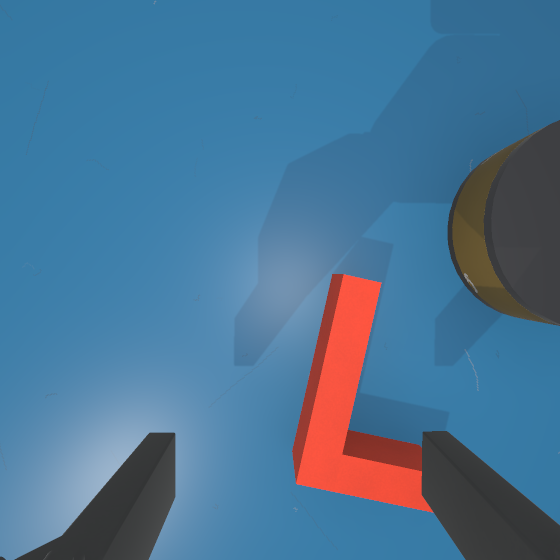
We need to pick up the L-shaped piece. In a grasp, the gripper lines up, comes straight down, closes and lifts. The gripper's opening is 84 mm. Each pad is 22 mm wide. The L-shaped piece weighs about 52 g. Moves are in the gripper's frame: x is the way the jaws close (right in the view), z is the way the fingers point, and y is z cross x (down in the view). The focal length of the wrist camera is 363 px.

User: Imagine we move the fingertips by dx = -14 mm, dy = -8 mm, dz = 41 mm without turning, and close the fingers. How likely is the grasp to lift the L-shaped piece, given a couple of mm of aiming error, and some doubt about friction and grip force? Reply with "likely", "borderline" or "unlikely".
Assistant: likely

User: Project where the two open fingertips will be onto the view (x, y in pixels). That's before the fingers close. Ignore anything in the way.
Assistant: [168, 399] and [354, 399]

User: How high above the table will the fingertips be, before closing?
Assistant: 11 mm
